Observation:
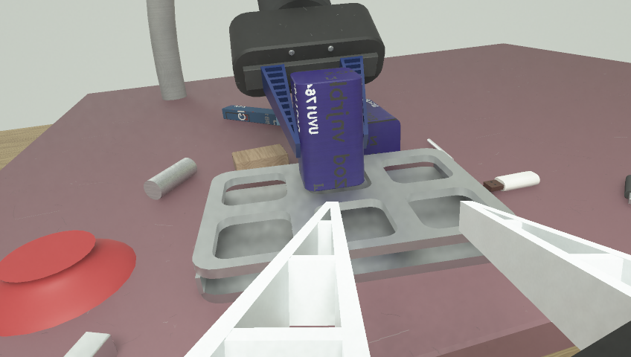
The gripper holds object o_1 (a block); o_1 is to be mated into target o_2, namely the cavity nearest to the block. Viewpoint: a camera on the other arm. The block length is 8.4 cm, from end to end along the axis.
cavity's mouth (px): (336, 177)
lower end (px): (330, 176)
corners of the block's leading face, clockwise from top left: (299, 168), (351, 162), (365, 184), (306, 192)
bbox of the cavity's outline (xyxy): [303, 162, 374, 195]
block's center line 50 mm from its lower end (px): (327, 118)
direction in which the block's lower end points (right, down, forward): [0.06, 0.90, 0.42]
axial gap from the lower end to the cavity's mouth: 2.2 mm
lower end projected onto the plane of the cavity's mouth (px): (330, 178)
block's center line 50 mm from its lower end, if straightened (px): (326, 118)
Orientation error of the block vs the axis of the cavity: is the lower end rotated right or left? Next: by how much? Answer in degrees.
0 degrees
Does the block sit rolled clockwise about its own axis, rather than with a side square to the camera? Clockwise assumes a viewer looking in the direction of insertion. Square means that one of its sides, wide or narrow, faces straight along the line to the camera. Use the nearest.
no
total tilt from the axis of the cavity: 0 degrees
